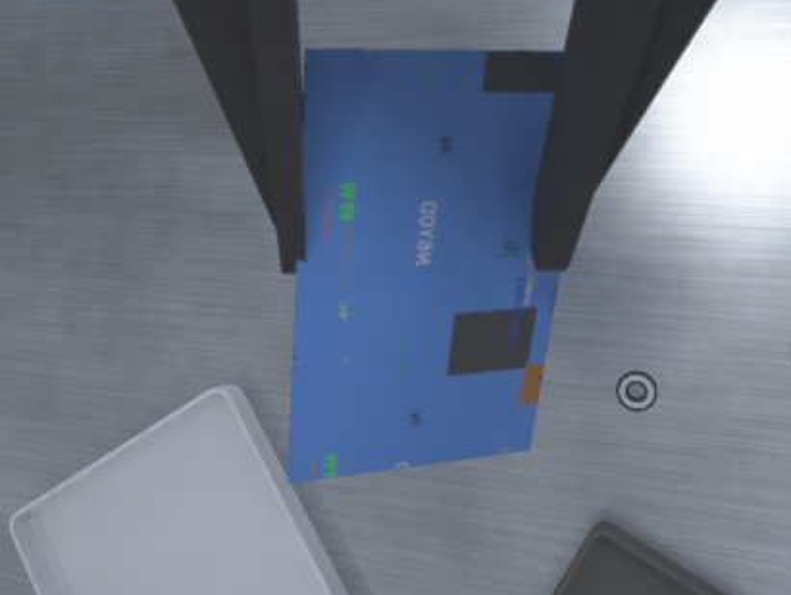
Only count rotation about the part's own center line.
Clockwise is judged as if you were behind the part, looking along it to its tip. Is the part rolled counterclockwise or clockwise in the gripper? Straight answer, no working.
Counterclockwise

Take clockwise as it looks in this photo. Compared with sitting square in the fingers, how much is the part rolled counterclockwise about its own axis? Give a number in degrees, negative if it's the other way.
16.6

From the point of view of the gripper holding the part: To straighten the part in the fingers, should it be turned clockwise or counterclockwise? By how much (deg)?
16.6 degrees clockwise

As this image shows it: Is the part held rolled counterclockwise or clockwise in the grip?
Counterclockwise
